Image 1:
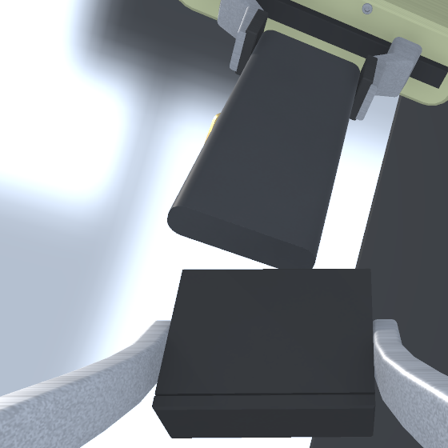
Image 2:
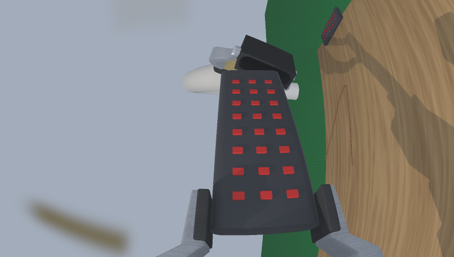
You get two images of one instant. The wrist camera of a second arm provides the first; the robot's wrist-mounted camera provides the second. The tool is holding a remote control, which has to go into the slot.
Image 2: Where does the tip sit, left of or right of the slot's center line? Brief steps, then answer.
Tip at [250, 77], slot at [265, 71]
Gap along the axis ≈ 16.4 mm
Pushed straight in, it lands at [251, 66]
Its miss has a component of 14.1 px left
Scale that way ≈ 1.16 px/mm
Offset = 14.1 / 1.16 = 12.2 mm
Answer: left
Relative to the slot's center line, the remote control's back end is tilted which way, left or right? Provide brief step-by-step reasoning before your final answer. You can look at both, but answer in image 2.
Tip at [250, 77]
50 mm back along its center line: [255, 120]
If it were straight, that would be at [242, 122]
The difference has a component of 13.0 px right
At about 1.64 px/mm, that's 13.0 / 1.64 = 7.9 mm
Its back end leans asin(7.9 / 50) = 9° that way, so its tip points left
Answer: right
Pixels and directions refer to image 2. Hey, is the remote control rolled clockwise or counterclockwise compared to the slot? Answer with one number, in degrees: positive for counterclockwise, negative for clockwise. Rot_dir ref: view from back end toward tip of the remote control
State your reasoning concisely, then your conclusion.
Across its tip, its midline runs from [220, 77] to [278, 77]
Matched to the slot, that would run from [222, 68] to [275, 85]
So it's rolled about 20° counterclockwise
Answer: 20
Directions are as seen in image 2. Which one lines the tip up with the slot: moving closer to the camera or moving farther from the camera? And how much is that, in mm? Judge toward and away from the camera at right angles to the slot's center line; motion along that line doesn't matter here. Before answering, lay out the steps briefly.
Image 2: tip at [250, 77], slot at [265, 71]
Image 1: tip at [242, 241], slot at [280, 287]
Let g be the gap along the axis, d the offset away from image 2's camera, and s the offset to the right in image 2
s ≈ -12.2 mm
In image 2 it looks 5.1 mm out along the axis: 0.53 g + 0.85 d + 0.06 s = 5.1
In image 1 it looks 12.9 mm out along the axis: 0.82 g + 0.56 d - 0.1 s = 12.9
Solving: g = 16.6 mm, d = -3.5 mm
Answer: farther, 3.5 mm
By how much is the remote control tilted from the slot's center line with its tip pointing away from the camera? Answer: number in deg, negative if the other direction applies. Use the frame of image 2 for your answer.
3
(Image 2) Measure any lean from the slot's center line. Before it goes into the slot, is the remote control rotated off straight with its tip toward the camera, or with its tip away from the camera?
It's rotated with its tip away from the camera.
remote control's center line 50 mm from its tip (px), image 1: [278, 145]
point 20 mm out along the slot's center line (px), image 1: [284, 234]
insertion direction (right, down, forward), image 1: [0.01, 0.76, -0.64]
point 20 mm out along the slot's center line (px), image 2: [264, 84]
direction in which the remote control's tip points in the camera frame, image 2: [0.02, -0.73, 0.69]
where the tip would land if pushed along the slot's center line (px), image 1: [235, 286]
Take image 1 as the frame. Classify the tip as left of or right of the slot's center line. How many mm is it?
left, 12.5 mm
